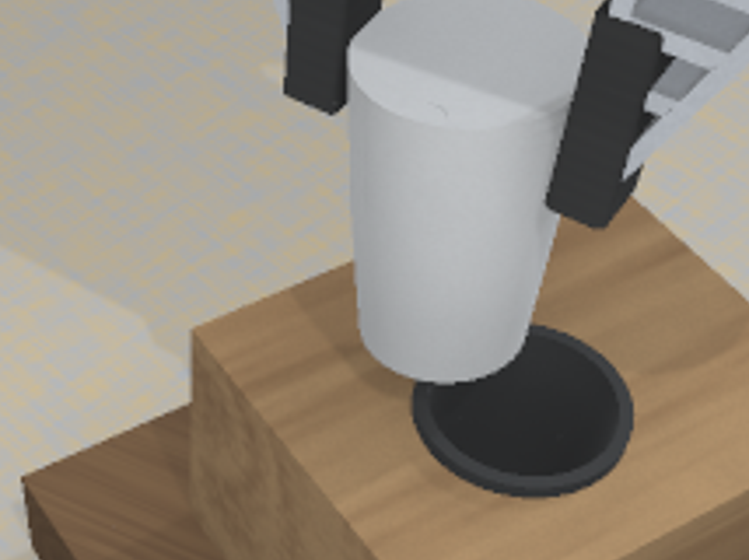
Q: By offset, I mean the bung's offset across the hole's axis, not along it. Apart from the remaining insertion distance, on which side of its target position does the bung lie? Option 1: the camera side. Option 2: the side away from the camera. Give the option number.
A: 2

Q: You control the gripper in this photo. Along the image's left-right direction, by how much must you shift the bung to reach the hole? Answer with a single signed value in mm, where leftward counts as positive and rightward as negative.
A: -15.0 mm

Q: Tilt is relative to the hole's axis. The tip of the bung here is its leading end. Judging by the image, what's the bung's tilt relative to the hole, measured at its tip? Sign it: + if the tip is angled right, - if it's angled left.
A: 5°

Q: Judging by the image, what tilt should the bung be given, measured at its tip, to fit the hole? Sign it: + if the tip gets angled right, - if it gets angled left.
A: -5°

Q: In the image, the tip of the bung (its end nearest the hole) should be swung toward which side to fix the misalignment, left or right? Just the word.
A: left

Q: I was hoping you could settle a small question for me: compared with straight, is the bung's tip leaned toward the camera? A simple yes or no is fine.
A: Yes

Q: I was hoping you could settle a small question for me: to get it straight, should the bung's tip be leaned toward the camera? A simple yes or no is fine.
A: No
